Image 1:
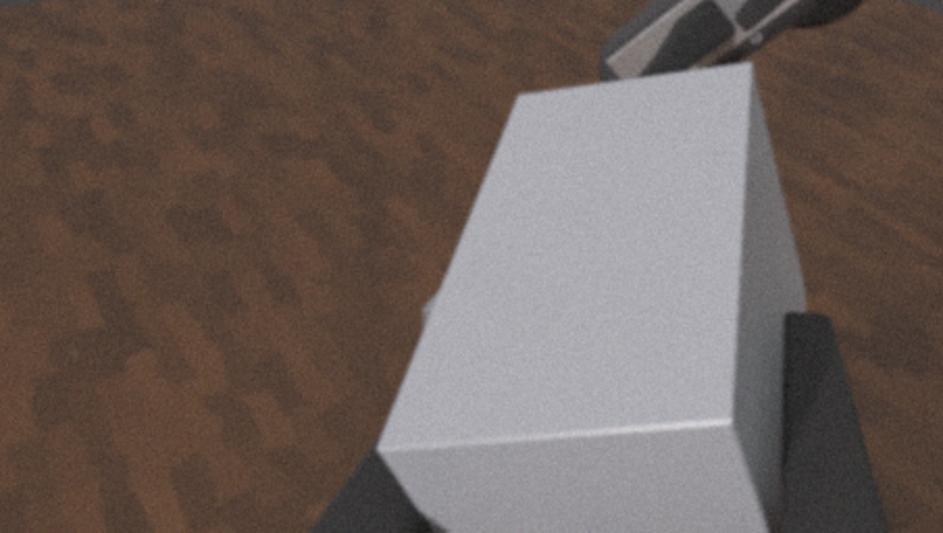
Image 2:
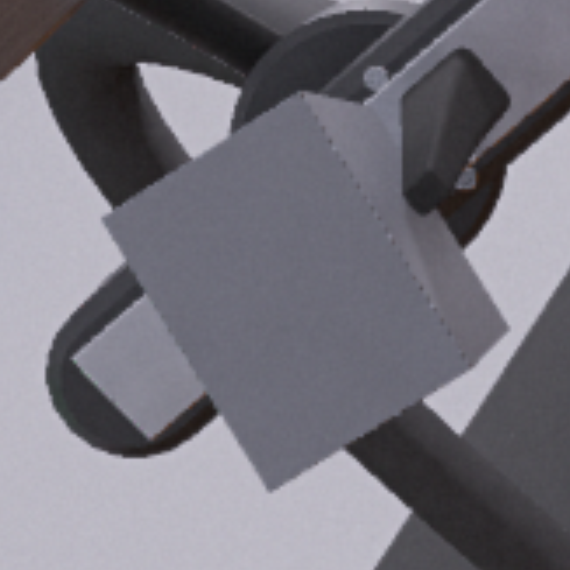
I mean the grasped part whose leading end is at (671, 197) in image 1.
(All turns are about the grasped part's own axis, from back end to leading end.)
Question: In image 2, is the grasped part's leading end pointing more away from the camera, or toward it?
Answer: Toward

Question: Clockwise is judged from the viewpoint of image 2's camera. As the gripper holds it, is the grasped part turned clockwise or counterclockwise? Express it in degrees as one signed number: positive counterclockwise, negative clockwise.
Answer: -9

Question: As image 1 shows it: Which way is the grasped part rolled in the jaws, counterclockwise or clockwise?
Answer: Counterclockwise

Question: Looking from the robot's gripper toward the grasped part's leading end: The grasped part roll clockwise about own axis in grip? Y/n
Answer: No
